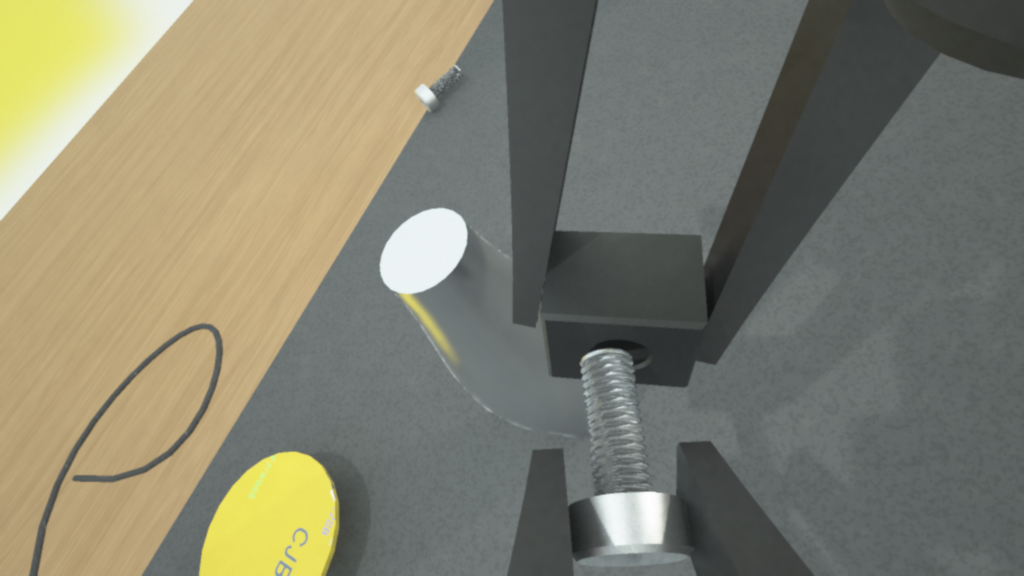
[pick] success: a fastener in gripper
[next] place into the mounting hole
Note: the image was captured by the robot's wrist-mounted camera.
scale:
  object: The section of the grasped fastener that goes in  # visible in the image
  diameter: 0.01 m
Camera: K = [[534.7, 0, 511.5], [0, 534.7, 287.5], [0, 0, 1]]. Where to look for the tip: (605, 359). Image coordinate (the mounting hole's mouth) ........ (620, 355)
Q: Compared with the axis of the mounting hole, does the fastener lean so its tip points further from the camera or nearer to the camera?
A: Nearer

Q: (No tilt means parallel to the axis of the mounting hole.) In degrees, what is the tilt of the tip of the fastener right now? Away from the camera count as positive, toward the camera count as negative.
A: -3.6°

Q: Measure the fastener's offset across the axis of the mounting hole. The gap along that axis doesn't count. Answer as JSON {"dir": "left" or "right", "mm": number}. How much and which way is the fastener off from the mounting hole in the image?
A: {"dir": "left", "mm": 2.8}

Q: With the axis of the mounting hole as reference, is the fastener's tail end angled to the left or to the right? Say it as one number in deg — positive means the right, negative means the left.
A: 9.6

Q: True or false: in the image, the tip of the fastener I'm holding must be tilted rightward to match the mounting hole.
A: True

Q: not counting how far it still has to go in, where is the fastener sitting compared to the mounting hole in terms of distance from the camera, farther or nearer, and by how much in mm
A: nearer, 3.7 mm

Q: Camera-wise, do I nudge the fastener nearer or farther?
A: farther
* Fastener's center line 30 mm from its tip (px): (628, 529)
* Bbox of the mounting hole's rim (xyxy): [592, 341, 649, 369]
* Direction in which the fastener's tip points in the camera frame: [-0.02, -0.83, 0.55]
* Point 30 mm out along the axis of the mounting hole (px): (614, 513)
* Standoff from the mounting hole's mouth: 3.1 mm
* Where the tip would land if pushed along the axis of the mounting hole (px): (606, 345)
